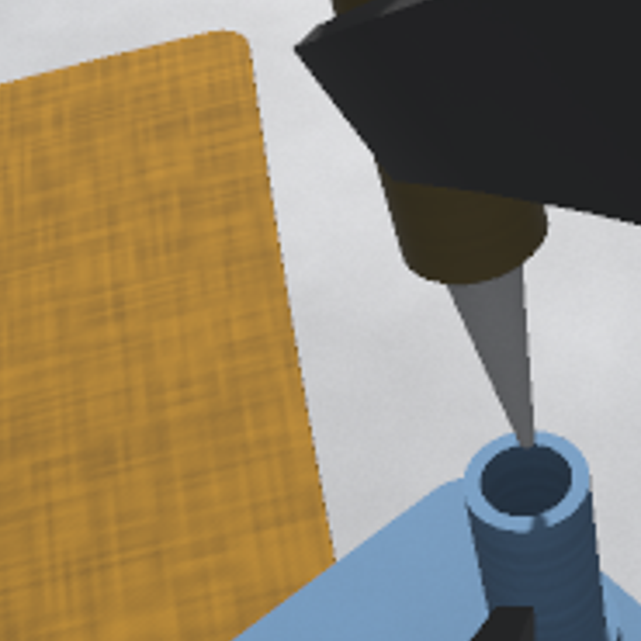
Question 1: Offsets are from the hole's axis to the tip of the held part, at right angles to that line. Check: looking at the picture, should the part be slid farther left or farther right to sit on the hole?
Farther left

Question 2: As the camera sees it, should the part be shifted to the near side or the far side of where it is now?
the near side

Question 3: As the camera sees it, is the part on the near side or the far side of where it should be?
the far side

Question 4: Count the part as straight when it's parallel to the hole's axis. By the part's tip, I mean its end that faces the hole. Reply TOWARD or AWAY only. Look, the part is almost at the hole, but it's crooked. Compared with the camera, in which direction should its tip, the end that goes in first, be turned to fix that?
AWAY

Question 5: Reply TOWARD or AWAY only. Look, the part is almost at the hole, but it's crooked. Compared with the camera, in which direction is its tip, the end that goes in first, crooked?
TOWARD

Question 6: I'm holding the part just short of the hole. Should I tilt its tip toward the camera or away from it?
Away from the camera.

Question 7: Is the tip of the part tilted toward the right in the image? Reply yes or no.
yes
